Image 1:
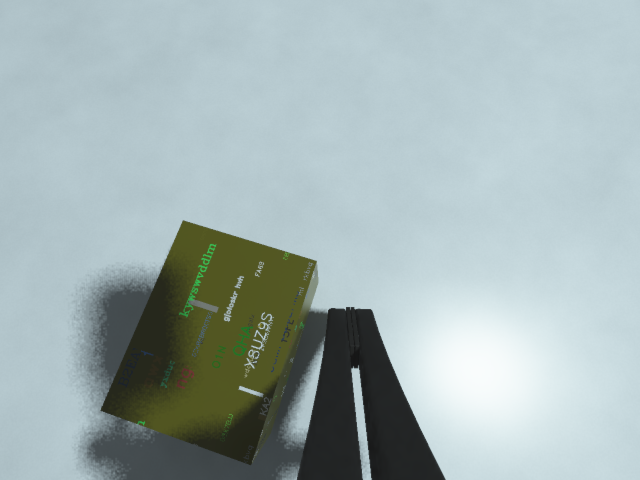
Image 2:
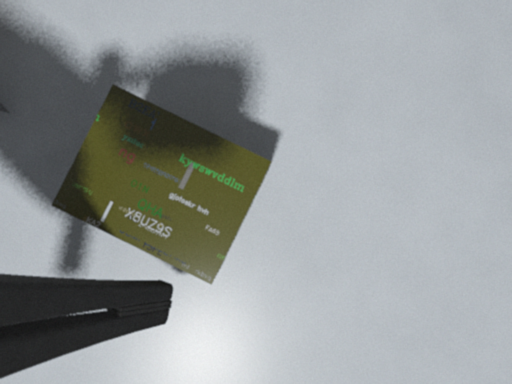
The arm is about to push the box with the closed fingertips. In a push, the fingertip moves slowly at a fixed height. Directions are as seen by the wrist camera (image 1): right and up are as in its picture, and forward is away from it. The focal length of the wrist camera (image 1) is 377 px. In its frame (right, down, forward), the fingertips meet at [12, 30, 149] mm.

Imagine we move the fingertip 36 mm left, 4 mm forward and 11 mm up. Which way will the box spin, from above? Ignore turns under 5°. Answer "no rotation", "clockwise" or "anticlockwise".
anticlockwise

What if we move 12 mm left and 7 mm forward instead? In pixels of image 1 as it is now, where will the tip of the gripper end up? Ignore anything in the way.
[318, 313]
